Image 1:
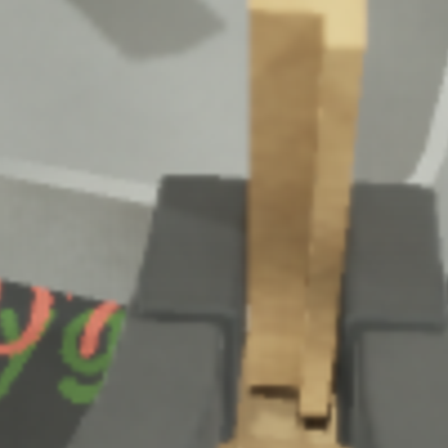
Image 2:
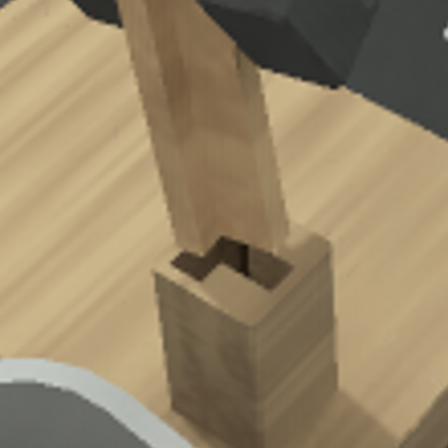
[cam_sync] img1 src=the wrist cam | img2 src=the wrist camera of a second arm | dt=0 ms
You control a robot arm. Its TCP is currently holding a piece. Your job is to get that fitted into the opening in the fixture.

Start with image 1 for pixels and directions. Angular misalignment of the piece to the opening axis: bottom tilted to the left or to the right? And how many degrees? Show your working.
Bottom at [288, 373]
50 mm back along its center line: [300, 138]
If it were straight, that would be at [228, 128]
The difference has a component of 67.2 px to the right
At about 11.87 px/mm, that's 67.2 / 11.87 = 5.7 mm
Its tail end leans asin(5.7 / 50) = 7° that way, so its bottom points to the left
So: left, 7°

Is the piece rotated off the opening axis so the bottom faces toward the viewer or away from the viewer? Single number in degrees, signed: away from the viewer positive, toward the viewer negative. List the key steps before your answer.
Bottom at [288, 373]
50 mm back along its center line: [300, 138]
If it were straight, that would be at [228, 128]
The difference has a component of 24.7 px toward the viewer
At about 10.03 px/mm, that's 24.7 / 10.03 = 2.5 mm
Its tail end leans asin(2.5 / 50) = 3° that way, so its bottom points away from the viewer
So: 3

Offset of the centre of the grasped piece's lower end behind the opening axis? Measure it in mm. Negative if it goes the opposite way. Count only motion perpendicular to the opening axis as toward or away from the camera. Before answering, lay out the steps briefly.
Image 1: bottom at [288, 373], opening at [293, 384]
Image 2: bottom at [242, 230], opening at [242, 255]
Let g be the gap along the axis, d the offset away from image 1's camera, and s the offset to the right in image 1
s ≈ -0.2 mm
In image 1 it looks 1.2 mm out along the axis: 0.41 g + 0.91 d = 1.2
In image 2 it looks 2.3 mm out along the axis: 0.66 g - 0.71 d + 0.26 s = 2.3
Solving: g = 3.4 mm, d = -0.2 mm
So: -0.2

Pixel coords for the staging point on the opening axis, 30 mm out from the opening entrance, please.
[262, 257]

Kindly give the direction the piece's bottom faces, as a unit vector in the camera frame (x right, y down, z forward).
[-0.05, 0.63, 0.78]

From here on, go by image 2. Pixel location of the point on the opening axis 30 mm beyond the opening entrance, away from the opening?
[220, 13]

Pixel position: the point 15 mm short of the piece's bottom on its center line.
[215, 105]

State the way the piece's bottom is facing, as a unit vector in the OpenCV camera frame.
[0.16, 0.76, 0.63]

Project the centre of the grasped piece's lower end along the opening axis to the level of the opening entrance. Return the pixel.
[244, 254]

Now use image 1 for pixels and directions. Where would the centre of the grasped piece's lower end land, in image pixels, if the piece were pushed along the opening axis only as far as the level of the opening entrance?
[291, 386]
